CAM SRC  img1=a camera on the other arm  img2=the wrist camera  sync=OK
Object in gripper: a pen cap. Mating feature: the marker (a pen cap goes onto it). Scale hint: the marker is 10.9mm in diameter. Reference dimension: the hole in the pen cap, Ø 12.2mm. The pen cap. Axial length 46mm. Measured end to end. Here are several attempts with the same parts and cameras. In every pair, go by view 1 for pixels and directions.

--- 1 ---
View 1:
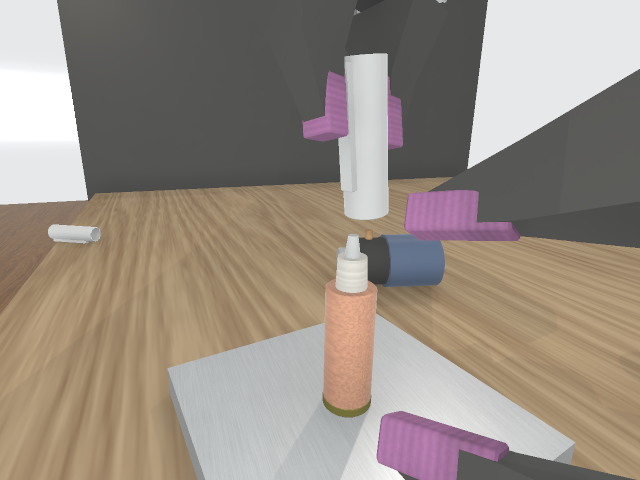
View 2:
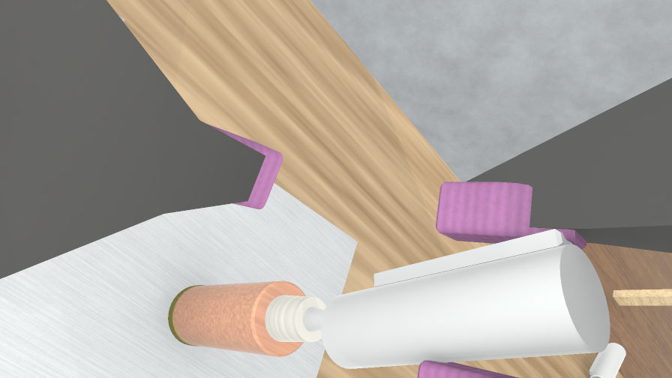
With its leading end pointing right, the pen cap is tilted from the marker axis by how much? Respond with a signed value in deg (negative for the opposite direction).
4

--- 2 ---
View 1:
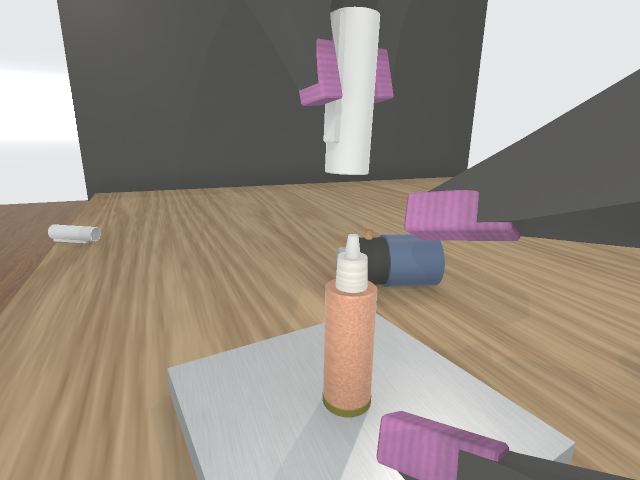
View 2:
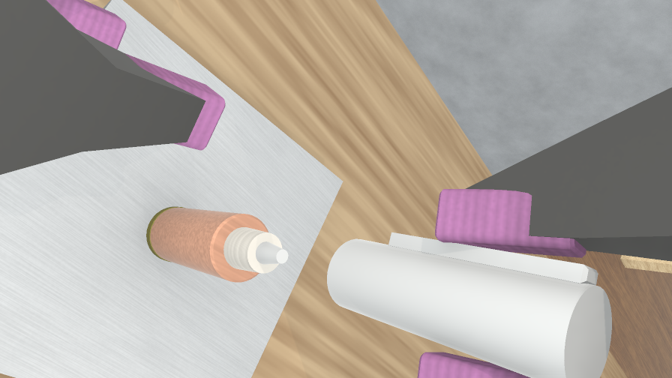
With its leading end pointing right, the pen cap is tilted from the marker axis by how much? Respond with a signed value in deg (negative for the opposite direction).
-1
